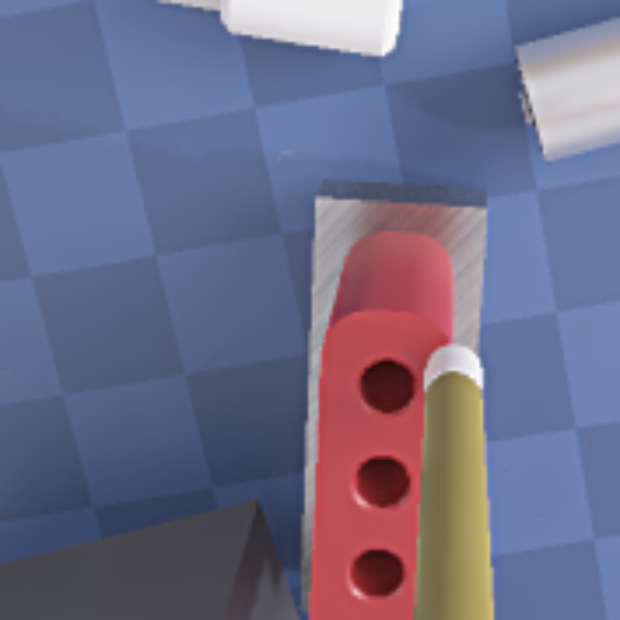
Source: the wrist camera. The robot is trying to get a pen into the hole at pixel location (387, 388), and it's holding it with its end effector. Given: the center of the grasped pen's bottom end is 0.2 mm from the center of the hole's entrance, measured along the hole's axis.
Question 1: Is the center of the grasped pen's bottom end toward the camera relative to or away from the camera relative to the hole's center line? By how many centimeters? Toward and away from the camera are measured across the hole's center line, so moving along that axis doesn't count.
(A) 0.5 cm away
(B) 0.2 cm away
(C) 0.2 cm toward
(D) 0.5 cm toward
D
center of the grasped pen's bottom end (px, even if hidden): [453, 368]
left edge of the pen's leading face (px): [432, 367]
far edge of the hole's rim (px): [385, 414]
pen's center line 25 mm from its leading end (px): [453, 420]
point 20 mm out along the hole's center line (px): [382, 430]
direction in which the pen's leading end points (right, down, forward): [0.00, -0.28, 0.96]
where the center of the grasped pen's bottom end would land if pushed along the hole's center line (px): [453, 368]
